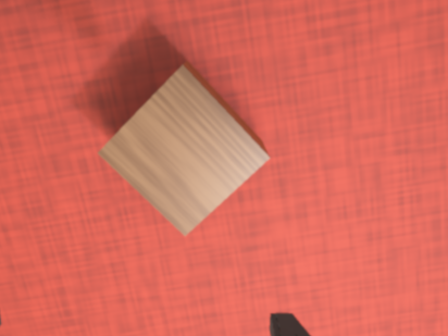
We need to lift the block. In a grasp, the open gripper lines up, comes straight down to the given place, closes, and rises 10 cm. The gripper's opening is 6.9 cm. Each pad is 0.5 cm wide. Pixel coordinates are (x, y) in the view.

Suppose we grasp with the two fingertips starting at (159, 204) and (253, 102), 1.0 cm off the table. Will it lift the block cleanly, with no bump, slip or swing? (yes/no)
yes
